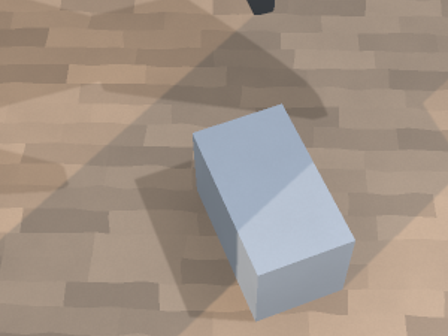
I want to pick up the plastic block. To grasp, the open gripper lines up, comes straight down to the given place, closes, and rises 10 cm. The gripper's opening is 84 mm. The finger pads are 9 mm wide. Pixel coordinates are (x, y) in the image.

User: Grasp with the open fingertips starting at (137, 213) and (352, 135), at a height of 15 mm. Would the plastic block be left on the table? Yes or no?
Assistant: No
